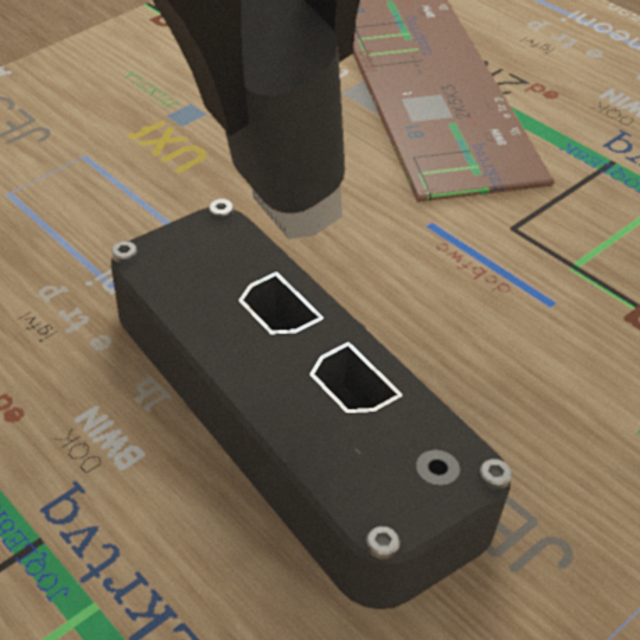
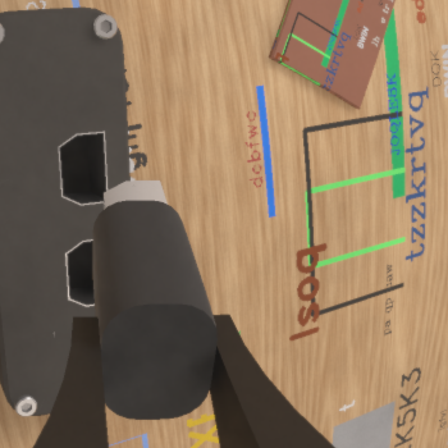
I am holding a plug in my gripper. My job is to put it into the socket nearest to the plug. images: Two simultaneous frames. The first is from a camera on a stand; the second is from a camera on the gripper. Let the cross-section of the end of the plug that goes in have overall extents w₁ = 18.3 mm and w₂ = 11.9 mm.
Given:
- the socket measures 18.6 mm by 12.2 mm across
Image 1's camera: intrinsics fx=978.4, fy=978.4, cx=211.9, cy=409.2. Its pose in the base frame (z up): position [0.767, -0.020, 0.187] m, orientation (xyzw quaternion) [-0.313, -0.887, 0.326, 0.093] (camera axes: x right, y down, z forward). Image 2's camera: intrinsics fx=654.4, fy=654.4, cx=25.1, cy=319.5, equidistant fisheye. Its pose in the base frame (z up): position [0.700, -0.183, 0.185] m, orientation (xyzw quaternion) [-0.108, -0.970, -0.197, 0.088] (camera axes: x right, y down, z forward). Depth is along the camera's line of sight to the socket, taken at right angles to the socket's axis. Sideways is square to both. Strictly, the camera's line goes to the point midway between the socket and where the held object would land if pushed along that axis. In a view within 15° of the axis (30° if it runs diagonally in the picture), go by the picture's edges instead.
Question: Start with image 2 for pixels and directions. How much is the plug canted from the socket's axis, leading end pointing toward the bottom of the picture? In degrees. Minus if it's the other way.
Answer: -19

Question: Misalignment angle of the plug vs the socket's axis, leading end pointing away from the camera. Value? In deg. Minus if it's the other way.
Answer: 7

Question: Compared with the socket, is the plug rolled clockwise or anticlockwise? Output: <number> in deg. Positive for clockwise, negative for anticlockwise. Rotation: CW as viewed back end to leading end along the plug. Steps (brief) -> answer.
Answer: Across its leading end, its midline runs from [103, 219] to [158, 218]
Matched to the socket, that would run from [103, 219] to [158, 218]
So it's rolled about 0°
=> 0

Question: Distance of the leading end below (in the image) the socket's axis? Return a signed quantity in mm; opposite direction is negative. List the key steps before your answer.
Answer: Leading end at [130, 219], socket at [83, 169]
Gap along the axis ≈ 34.7 mm
Pushed straight in, it lands at [83, 190]
Its miss has a component of 17.8 px toward the bottom of the picture
Scale that way ≈ 3.74 px/mm
Offset = 17.8 / 3.74 = 4.8 mm
=> 4.8

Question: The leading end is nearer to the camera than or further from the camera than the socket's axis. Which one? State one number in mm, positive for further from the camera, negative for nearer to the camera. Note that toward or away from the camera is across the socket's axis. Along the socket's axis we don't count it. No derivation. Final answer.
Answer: 2.9

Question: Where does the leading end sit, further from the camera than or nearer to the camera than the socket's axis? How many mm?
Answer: further, 2.9 mm
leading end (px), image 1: [293, 203]
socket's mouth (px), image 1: [277, 305]
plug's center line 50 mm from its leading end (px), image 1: [269, 39]
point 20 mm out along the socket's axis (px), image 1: [278, 242]
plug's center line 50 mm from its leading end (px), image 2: [157, 364]
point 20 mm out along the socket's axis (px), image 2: [108, 182]
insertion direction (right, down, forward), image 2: [-0.21, -0.36, 0.91]
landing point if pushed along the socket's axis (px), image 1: [290, 319]

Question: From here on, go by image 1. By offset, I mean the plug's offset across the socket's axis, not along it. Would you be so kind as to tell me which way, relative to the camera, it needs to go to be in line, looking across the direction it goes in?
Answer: Away from the camera

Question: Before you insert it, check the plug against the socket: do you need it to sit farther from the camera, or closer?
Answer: Farther

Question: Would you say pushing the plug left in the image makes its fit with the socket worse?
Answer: No

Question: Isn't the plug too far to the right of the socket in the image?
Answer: Yes
